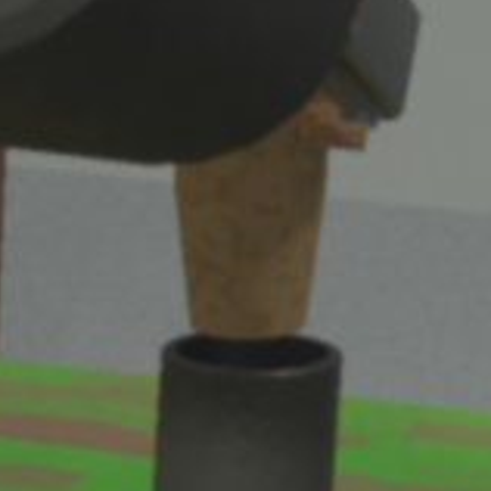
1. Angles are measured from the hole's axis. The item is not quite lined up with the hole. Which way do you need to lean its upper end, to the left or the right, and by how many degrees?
To the right, 3°
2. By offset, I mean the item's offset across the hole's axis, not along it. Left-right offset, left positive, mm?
1 mm
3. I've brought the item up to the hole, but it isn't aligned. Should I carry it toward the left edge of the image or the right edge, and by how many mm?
The right edge, 1 mm
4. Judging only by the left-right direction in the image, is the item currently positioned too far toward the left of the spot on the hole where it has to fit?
Yes
